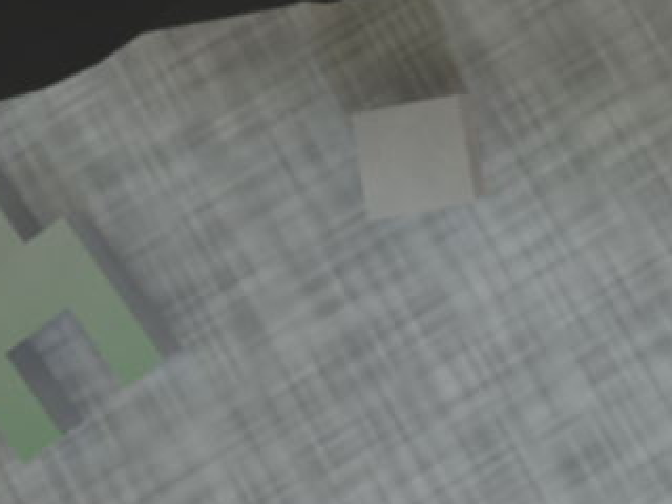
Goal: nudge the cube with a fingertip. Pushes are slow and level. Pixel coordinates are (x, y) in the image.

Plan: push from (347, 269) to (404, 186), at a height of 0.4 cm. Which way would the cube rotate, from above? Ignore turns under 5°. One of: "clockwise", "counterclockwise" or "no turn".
no turn
